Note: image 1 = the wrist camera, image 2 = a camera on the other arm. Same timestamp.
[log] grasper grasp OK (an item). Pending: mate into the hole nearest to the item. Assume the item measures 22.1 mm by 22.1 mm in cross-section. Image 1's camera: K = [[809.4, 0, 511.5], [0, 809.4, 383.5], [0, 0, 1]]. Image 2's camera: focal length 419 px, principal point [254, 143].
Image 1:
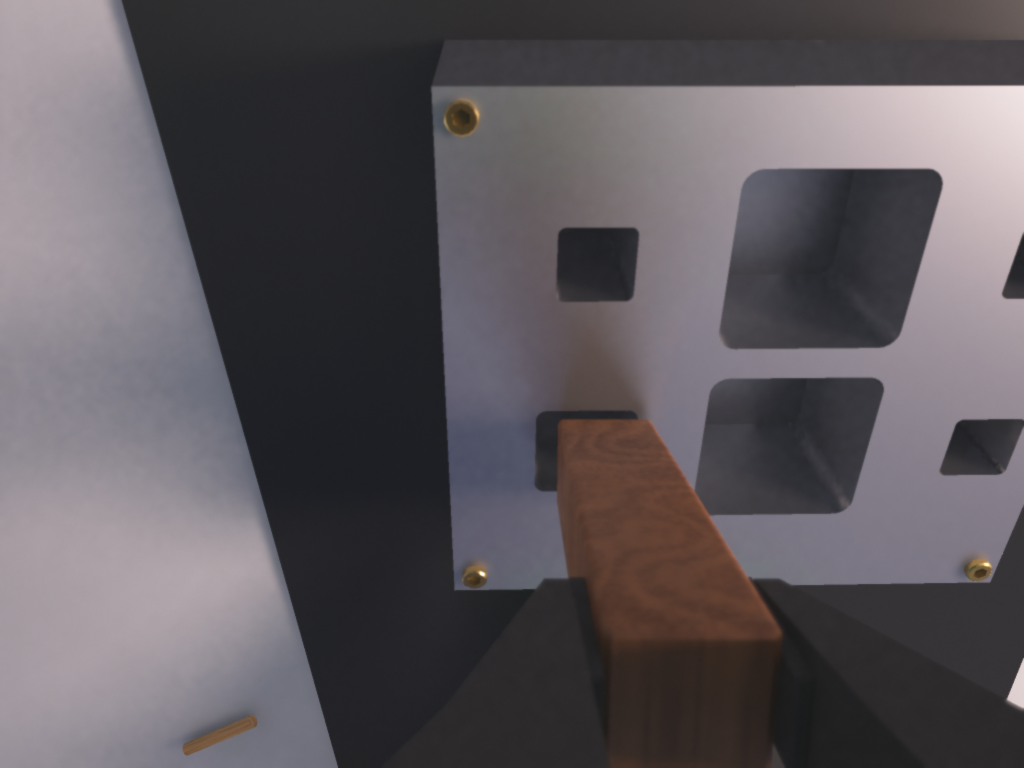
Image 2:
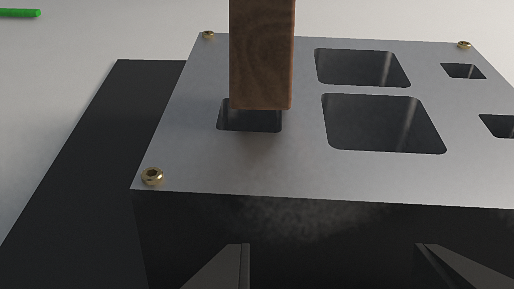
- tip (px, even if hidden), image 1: [603, 462]
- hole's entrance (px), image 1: [584, 452]
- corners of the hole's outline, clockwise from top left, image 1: [536, 411], [638, 410], [630, 490], [534, 491]
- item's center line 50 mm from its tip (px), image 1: [634, 552]
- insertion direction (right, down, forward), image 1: [-0.02, -0.52, 0.85]
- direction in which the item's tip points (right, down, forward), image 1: [0.00, -0.22, 0.97]
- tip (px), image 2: [260, 104]
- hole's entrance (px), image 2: [250, 114]
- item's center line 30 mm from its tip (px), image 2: [262, 21]
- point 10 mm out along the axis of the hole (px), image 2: [250, 91]
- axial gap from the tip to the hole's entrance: 4.5 mm
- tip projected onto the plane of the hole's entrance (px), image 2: [260, 114]
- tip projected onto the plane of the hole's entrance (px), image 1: [601, 451]

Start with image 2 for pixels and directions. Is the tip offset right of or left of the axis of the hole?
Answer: right

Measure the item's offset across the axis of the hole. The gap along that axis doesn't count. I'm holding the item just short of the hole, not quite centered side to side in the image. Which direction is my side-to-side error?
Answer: Rightward.

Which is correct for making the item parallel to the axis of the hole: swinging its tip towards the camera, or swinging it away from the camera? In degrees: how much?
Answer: away, 18.6°

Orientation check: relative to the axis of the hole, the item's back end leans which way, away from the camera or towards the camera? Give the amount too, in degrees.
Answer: away, 18.6°

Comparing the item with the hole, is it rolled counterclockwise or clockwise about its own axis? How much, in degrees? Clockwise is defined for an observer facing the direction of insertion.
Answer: 0.0°

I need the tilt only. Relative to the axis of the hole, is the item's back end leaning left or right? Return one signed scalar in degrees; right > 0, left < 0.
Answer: -0.7
